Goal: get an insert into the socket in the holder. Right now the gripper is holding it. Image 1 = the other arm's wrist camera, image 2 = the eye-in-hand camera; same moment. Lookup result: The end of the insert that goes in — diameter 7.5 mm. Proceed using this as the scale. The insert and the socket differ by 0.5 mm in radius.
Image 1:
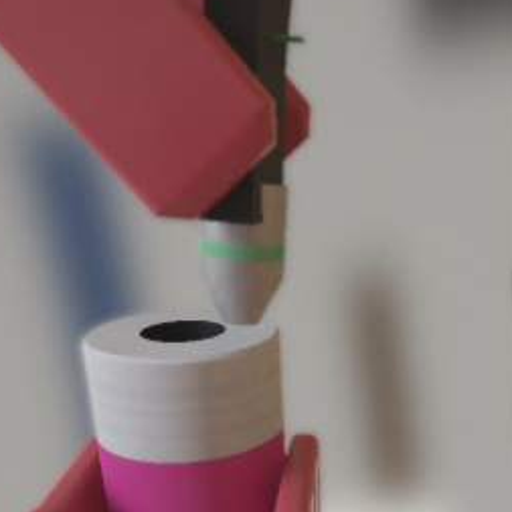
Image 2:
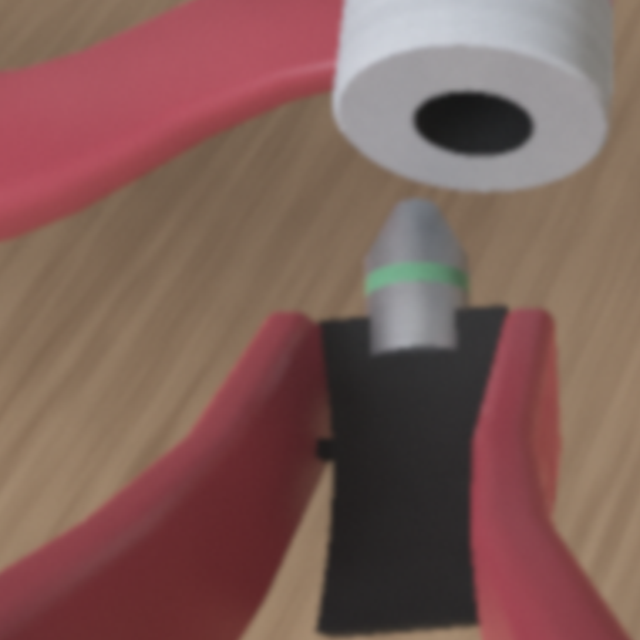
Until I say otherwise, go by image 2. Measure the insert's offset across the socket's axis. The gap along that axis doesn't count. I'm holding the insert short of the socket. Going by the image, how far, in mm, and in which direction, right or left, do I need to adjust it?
3.6 mm, right
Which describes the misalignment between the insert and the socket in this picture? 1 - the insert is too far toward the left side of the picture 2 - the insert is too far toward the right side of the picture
1
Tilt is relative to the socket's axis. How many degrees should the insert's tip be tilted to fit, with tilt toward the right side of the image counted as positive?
5°
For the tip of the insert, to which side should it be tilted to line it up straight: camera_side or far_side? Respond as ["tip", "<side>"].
["tip", "far_side"]
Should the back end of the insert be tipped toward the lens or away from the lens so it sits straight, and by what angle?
Toward the lens, 4°
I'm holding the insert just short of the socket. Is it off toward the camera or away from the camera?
It's off away from the camera.
